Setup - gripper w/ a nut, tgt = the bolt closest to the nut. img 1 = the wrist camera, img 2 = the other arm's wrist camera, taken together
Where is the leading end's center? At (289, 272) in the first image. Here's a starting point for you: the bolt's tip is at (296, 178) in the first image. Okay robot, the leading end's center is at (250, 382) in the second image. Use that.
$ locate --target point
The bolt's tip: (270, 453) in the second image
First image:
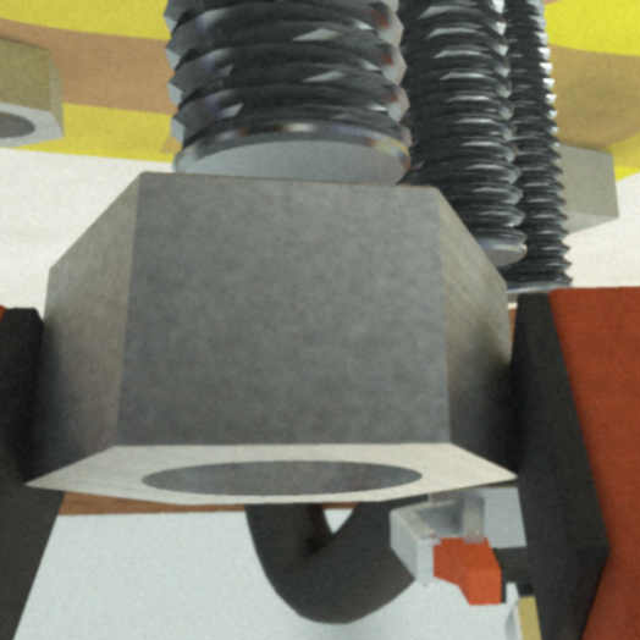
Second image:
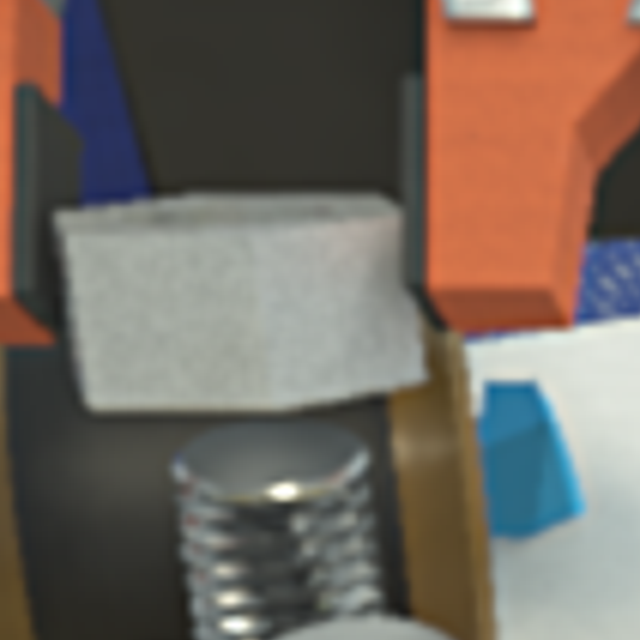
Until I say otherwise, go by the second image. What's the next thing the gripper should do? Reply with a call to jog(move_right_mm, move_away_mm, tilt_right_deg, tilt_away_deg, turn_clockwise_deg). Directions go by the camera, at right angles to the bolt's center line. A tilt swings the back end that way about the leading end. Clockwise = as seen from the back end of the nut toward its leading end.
jog(0.9, -0.2, 0, -13, 0)
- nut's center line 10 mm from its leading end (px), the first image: (287, 422)
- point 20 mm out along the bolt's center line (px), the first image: (318, 481)
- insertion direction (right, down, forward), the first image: [-0.09, -0.99, 0.10]
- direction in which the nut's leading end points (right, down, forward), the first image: [-0.04, -0.95, 0.31]
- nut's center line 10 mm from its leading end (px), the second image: (234, 259)
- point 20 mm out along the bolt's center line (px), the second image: (239, 221)
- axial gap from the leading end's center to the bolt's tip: 6.3 mm
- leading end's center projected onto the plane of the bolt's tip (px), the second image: (260, 452)
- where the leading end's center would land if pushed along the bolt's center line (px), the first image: (283, 179)
